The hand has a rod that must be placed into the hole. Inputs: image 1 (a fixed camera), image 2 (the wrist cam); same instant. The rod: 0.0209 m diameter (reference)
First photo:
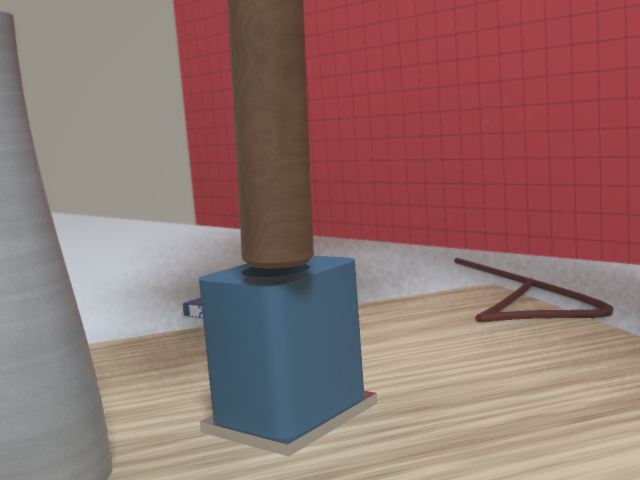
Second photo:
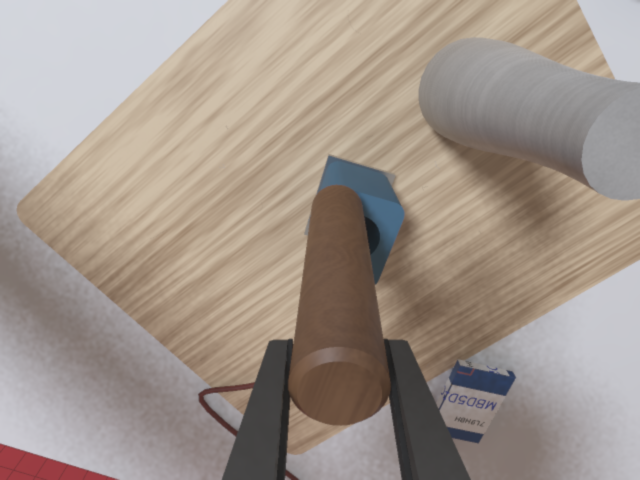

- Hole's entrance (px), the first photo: [275, 269]
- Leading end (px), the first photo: [278, 262]
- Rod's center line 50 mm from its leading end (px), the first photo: [269, 87]
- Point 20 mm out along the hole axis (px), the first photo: [270, 206]
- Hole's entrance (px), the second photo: [355, 237]
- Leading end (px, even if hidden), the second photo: [336, 207]
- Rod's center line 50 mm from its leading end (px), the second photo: [337, 265]
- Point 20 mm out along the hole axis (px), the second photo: [359, 258]
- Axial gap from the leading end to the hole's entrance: 5.5 mm
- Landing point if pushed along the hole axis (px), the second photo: [336, 203]
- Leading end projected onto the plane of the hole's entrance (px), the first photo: [279, 281]
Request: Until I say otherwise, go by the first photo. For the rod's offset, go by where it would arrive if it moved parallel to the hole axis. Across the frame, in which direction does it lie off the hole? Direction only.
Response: right
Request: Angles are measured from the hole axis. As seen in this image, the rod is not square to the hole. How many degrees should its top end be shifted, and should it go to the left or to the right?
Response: 2 degrees, to the left
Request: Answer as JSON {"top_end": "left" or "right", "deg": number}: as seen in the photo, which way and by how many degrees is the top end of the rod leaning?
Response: {"top_end": "right", "deg": 2}
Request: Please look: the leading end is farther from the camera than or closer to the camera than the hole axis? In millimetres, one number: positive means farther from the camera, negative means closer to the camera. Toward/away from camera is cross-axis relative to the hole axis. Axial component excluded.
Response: -18.4
